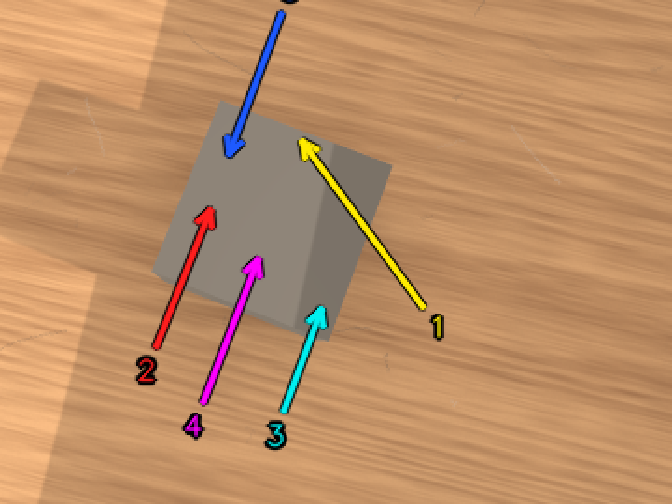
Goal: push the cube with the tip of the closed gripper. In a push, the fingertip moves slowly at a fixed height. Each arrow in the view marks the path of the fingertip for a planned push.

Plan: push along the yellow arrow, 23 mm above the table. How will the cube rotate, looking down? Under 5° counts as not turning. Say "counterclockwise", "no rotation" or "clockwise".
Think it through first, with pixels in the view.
The push goes from (422, 307) to (302, 141).
In the view, it goes mostly up.
The center of mass is at (270, 227).
The push's line passes right of the center of mass.
Pushing up, right of the center of mass, turns it counterclockwise.
Answer: counterclockwise
